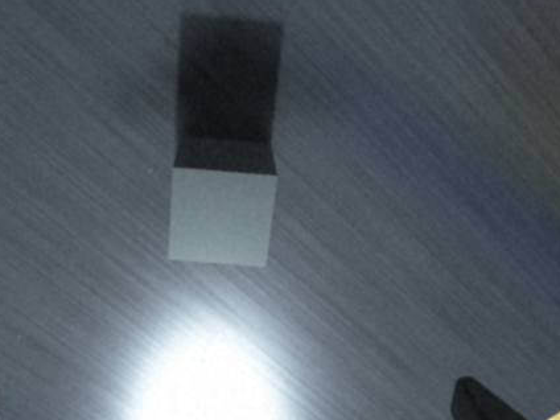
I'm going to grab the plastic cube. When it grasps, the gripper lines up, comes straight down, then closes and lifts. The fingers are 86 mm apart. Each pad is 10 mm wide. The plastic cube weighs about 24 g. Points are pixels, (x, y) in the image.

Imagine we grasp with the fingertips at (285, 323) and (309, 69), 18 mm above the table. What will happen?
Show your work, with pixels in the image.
Way in: clear.
Between the pads: nothing. They close 3 mm to the side of it.
Answer: The fingers miss it, and close on air.
